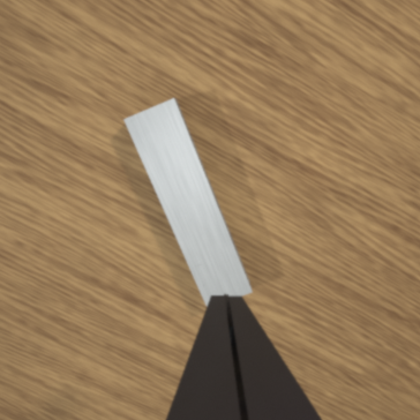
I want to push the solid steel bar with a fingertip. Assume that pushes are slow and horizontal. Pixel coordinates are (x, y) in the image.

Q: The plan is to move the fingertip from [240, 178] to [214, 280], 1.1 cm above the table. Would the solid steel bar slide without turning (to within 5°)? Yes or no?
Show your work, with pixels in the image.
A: In the image, it goes mostly down.
The center of mass is at [192, 207].
The push's line passes right of the center of mass.
Pushing down, right of the center of mass, turns it clockwise.
Answer: No
